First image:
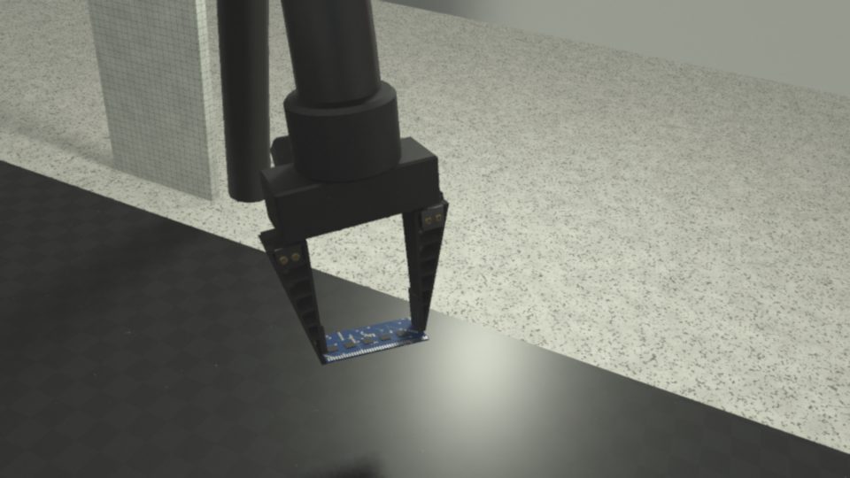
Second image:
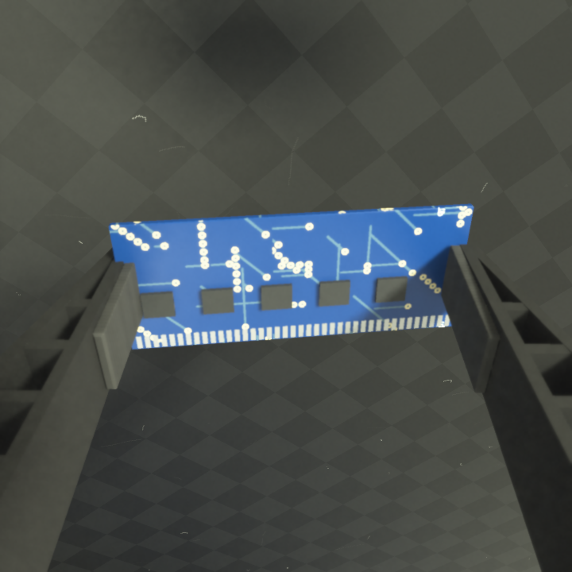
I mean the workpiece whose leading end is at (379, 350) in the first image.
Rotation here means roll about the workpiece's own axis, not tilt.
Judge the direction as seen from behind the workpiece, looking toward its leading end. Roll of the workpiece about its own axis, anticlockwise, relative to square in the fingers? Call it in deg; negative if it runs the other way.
7
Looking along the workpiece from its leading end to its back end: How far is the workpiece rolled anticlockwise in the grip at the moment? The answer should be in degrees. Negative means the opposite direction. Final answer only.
-7
